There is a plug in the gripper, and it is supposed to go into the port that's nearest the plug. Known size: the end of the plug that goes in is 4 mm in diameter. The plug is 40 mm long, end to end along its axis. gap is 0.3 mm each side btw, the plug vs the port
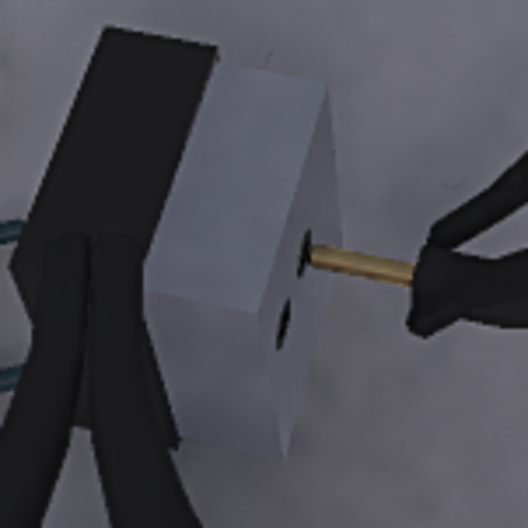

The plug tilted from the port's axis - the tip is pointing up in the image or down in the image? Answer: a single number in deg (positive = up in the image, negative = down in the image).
0

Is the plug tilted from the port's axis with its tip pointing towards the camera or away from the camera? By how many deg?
Unclear from this view: probably between 20 deg towards and 15 deg away. I'd look again from closer, or from another side.

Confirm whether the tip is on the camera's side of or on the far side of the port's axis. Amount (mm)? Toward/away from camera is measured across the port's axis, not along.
Unclear from this view: somewhere between 3.0 mm to the camera's side and 11.0 mm to the far side. I'd look again from closer, or from another side.

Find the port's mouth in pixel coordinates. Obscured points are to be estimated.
(304, 253)

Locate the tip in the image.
(310, 254)

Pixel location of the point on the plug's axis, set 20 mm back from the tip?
(429, 279)

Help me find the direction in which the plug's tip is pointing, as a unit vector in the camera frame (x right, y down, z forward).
[-0.96, -0.17, 0.21]

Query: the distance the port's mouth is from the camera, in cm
29.8 cm

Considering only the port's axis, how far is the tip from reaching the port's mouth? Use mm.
0.9 mm

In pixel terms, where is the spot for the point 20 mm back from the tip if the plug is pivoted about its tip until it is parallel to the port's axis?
(429, 279)

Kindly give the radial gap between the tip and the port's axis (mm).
0.0 mm
